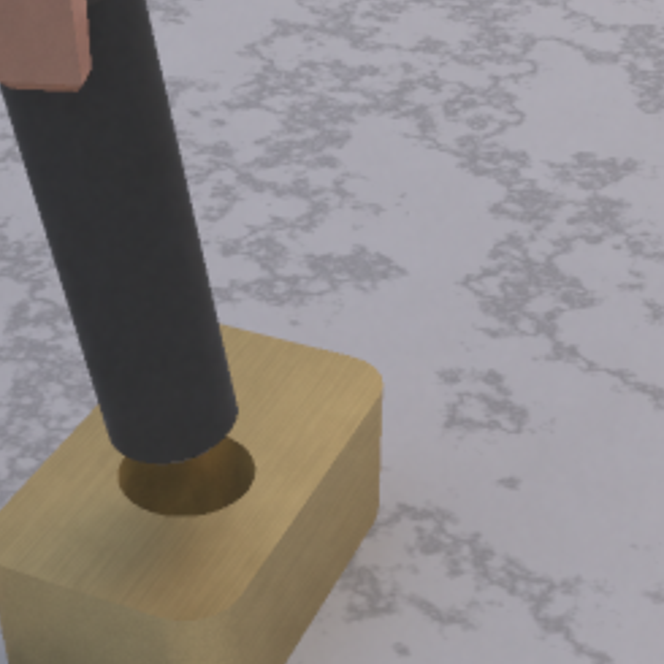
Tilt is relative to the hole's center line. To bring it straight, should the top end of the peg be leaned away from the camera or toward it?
Lean it 2 degrees away from the camera.

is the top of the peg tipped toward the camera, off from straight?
yes

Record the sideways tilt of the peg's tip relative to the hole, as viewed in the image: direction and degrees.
Right, 8°

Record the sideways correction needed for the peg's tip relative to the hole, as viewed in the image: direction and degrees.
Left, 8°

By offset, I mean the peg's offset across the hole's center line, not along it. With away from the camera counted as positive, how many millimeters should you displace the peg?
6.2 mm

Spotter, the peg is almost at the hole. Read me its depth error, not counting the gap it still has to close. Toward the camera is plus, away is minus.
+6.2 mm

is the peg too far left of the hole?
yes

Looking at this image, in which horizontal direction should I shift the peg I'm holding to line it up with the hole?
To the right.

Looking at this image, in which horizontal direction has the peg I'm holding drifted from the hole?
To the left.
